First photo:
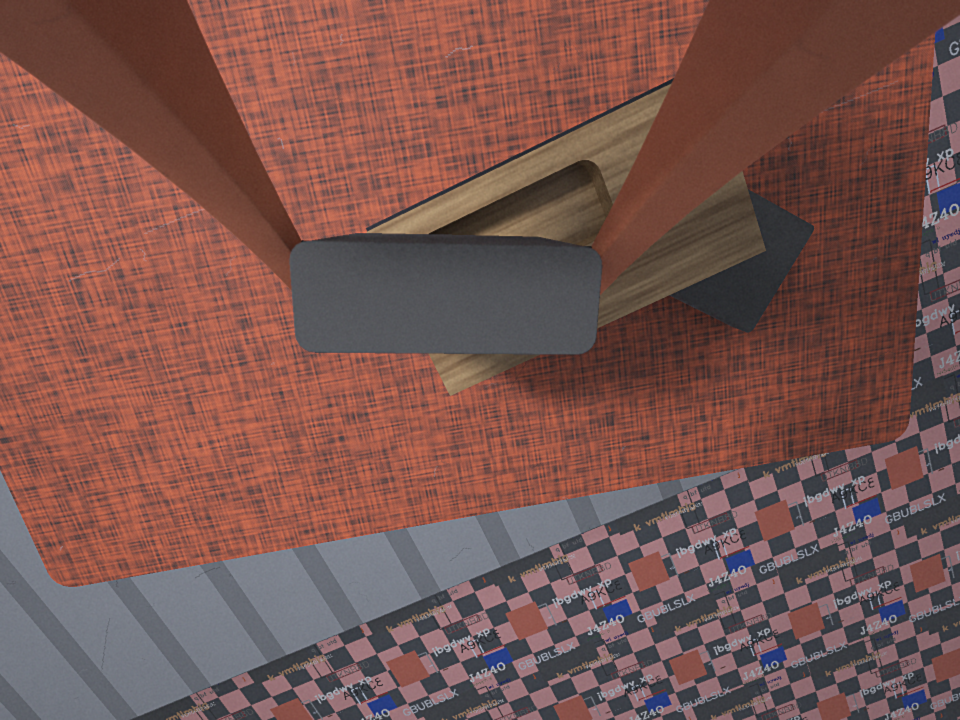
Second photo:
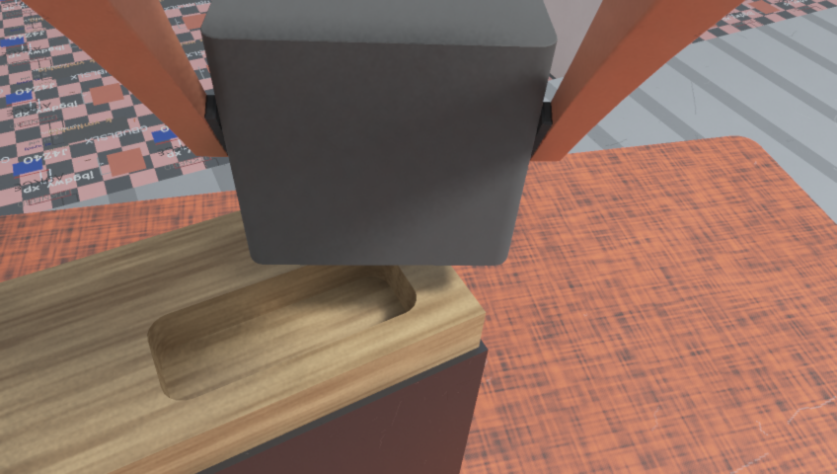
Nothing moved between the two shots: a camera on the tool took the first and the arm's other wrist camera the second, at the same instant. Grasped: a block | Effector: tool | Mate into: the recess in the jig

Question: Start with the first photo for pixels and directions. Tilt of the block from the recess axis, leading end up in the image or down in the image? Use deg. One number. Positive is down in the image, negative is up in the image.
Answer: 0
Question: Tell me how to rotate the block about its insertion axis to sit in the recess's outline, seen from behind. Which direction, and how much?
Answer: Counterclockwise, 26 degrees
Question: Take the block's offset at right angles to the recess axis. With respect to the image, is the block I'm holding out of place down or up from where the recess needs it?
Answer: down
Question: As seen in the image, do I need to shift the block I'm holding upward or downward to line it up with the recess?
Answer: upward
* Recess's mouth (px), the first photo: x=519, y=234
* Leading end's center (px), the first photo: x=448, y=271
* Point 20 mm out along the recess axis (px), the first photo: x=528, y=236
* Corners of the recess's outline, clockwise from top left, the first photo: x=414, y=240, x=594, y=153, x=621, y=228, x=448, y=310
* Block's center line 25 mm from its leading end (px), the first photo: x=448, y=282
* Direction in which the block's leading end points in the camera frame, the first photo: [-0.06, -0.26, 0.96]
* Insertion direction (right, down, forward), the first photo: [-0.06, -0.26, 0.96]
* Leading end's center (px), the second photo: x=380, y=231
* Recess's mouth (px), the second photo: x=287, y=313
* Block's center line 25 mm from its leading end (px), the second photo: x=381, y=140
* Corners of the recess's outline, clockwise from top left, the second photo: x=142, y=322, x=380, y=239, x=424, y=305, x=167, y=409
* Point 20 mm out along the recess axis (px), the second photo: x=276, y=254
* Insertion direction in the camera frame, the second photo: [-0.05, 0.69, 0.72]
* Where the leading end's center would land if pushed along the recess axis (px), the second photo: x=380, y=280
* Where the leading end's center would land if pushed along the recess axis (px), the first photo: x=448, y=266
